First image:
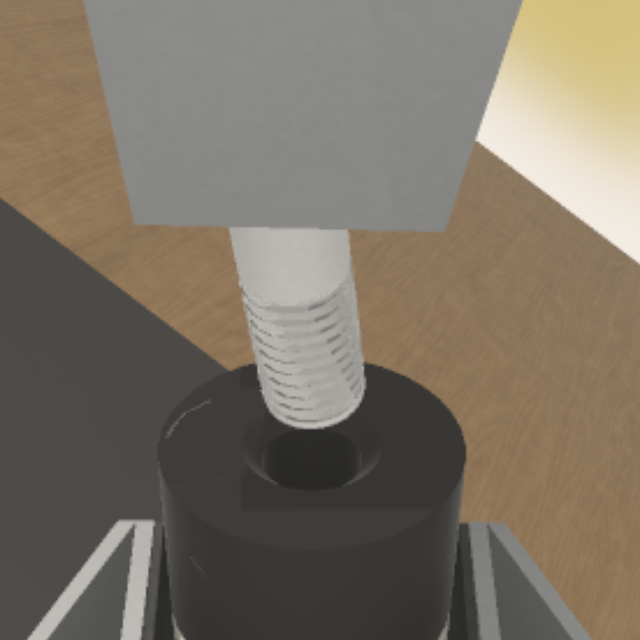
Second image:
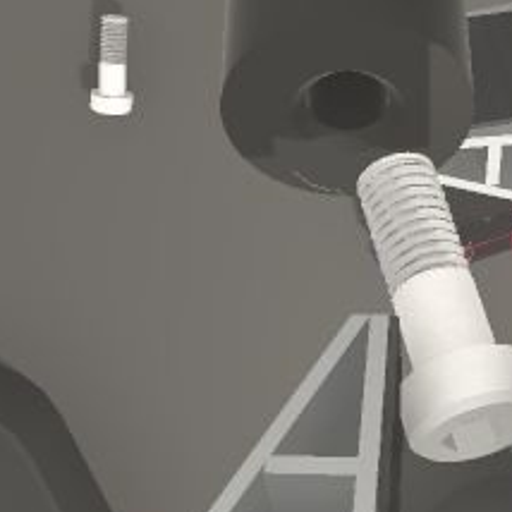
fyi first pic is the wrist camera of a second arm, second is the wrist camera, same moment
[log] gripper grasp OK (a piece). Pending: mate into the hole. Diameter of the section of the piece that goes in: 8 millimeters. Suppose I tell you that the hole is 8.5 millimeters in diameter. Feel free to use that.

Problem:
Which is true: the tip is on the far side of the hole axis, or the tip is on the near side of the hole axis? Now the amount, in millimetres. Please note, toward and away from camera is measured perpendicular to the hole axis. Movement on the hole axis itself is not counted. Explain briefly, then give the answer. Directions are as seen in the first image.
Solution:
The first image: tip at (314, 391), hole at (311, 444)
The second image: tip at (395, 175), hole at (348, 112)
Let g be the gap along the axis, d the offset away from the first image's camera, and s the offset to the right in the first image
s ≈ 0.2 mm
In the first image it looks 4.1 mm out along the axis: 0.78 g + 0.62 d = 4.1
In the second image it looks 4.5 mm across the axis (right is positive): -1.0 d - 0.01 s = 4.5
Solving: g = 8.8 mm, d = -4.5 mm
So: 4.5 mm to the near side
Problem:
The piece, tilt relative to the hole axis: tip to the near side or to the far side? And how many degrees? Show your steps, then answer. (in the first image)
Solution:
Tip at (314, 391)
10 mm back along its center line: (300, 299)
If it were straight, that would be at (315, 277)
The difference has a component of 17.6 px to the near side
At about 7.61 px/mm, that's 17.6 / 7.61 = 2.3 mm
Its back end leans asin(2.3 / 10) = 13° that way, so its tip points to the far side
So: 13° to the far side
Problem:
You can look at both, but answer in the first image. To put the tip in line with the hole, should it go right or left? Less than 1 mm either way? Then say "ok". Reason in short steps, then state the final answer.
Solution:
Tip at (314, 391), hole at (311, 444)
Gap along the axis ≈ 8.8 mm
Pushed straight in, it lands at (313, 479)
Its miss has a component of 2.2 px right
Scale that way ≈ 12.22 px/mm
Offset = 2.2 / 12.22 = 0.2 mm
So: ok
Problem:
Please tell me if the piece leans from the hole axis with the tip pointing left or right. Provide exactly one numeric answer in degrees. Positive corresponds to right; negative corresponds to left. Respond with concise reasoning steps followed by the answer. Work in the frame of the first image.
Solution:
Tip at (314, 391)
10 mm back along its center line: (300, 299)
If it were straight, that would be at (315, 277)
The difference has a component of 15.0 px left
At about 14.13 px/mm, that's 15.0 / 14.13 = 1.1 mm
Its back end leans asin(1.1 / 10) = 6° that way, so its tip points right
So: 6
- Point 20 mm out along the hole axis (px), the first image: (312, 230)
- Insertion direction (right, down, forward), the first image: [0.00, 0.75, 0.66]
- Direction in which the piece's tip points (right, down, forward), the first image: [0.10, 0.57, 0.82]
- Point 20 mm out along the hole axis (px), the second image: (350, 269)
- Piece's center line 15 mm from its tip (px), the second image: (437, 305)
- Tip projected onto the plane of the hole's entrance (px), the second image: (392, 110)
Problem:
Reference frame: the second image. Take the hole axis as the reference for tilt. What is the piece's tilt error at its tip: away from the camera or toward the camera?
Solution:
The tip is off by 6° toward the camera.
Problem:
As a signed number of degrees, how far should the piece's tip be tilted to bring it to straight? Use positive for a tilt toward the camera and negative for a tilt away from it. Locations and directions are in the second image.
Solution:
-6°
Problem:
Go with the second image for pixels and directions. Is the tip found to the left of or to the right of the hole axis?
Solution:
Right
